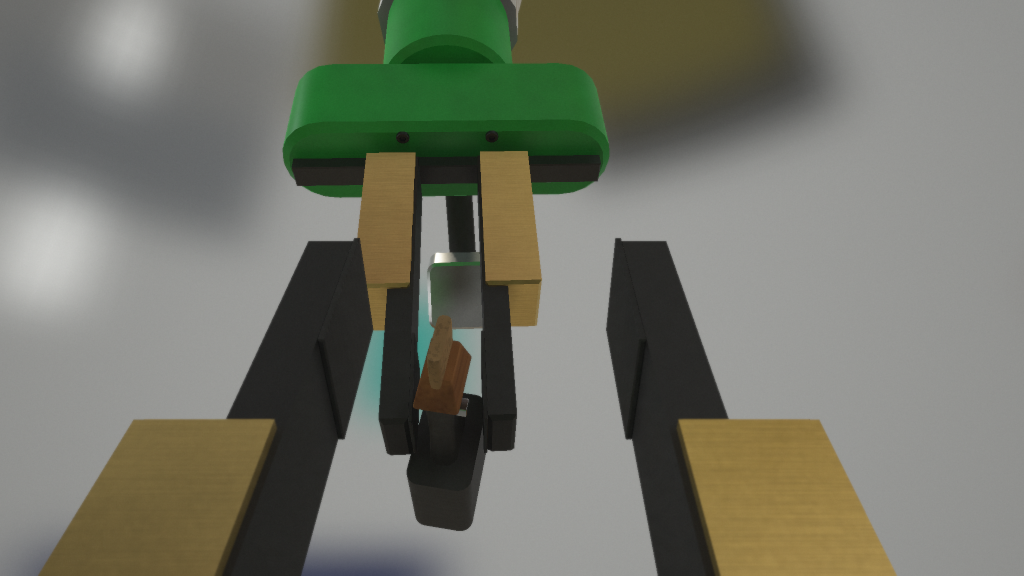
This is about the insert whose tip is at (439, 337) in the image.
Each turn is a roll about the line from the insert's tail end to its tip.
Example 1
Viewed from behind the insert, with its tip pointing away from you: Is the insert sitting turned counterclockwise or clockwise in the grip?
counterclockwise
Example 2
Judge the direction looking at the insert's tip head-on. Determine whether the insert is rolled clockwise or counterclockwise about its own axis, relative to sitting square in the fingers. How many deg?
clockwise, 12.3°
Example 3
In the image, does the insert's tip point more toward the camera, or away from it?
toward
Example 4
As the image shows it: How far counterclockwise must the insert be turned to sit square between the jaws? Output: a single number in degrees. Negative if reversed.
12.3
